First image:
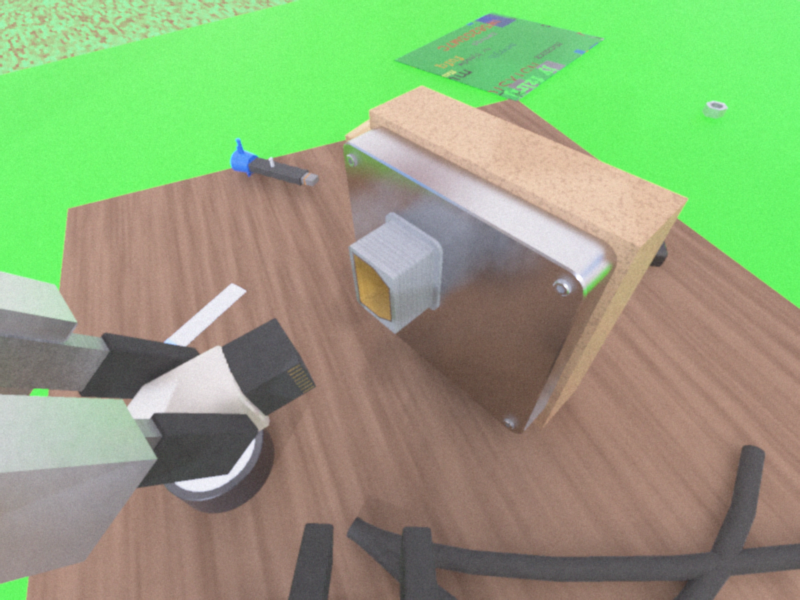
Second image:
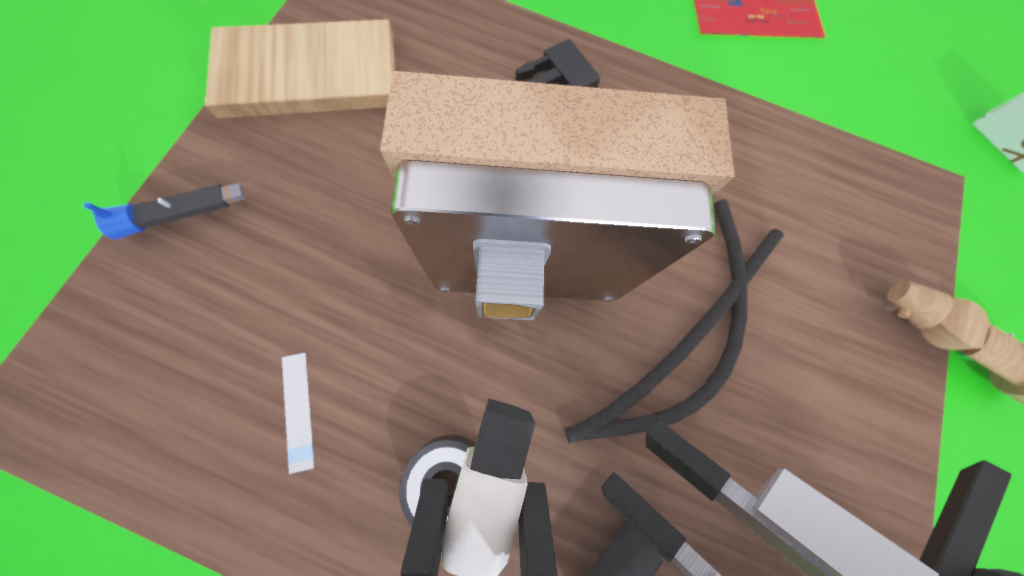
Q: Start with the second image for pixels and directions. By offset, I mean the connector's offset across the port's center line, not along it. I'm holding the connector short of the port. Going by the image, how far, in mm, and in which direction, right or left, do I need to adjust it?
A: 2.3 mm, left
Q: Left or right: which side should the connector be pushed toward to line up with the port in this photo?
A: left
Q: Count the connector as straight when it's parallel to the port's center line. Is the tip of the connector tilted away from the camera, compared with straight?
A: No
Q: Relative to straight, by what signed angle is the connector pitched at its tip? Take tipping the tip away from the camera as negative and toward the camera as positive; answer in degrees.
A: +7°
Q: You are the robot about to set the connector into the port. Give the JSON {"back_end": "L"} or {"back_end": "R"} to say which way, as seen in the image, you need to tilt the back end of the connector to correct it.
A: {"back_end": "R"}
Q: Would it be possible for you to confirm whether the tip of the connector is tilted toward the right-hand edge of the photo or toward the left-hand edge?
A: It is tilted toward the right-hand edge.
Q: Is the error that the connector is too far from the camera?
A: Yes
